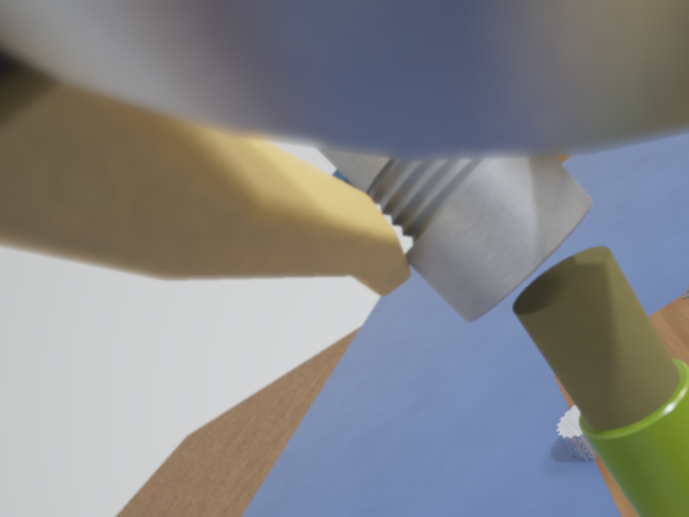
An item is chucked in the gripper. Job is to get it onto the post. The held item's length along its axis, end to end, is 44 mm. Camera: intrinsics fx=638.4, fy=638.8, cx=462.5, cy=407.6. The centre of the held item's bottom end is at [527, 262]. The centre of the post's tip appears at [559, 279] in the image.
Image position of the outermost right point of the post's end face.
[608, 248]

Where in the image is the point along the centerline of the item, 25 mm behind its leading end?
[438, 167]

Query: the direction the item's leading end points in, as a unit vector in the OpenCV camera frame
[0.70, 0.68, 0.21]

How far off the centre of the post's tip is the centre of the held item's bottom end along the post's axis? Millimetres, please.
6.7 mm

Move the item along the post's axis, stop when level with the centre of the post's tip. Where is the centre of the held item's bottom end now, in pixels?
[544, 289]

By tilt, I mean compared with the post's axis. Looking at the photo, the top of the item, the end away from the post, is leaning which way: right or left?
left

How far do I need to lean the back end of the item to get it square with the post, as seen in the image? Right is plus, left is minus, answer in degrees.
10.5°

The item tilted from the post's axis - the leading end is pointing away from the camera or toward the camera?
Toward

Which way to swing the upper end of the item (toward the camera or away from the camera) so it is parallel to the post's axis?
Toward

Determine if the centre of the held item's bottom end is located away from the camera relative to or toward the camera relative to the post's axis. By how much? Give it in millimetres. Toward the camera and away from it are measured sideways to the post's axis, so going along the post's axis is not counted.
0.0 mm

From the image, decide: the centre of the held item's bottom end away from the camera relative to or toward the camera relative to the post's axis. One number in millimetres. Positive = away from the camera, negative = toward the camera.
0.0

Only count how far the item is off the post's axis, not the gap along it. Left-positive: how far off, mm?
3.6 mm

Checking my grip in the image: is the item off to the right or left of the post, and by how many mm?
Left, 3.6 mm
